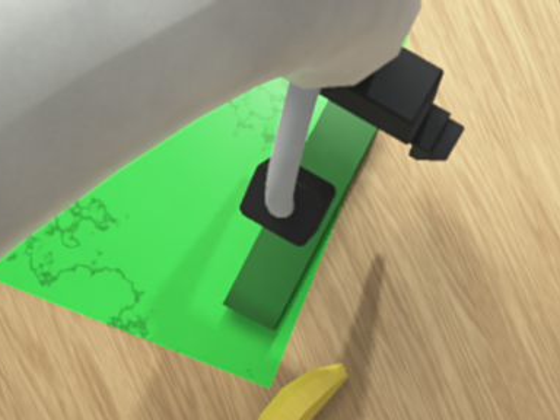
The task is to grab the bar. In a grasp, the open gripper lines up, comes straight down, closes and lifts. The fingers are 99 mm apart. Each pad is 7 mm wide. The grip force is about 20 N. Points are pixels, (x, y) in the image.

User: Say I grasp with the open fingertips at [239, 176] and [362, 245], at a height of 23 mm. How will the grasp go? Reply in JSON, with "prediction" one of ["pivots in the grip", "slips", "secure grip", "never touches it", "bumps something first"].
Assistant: {"prediction": "never touches it"}
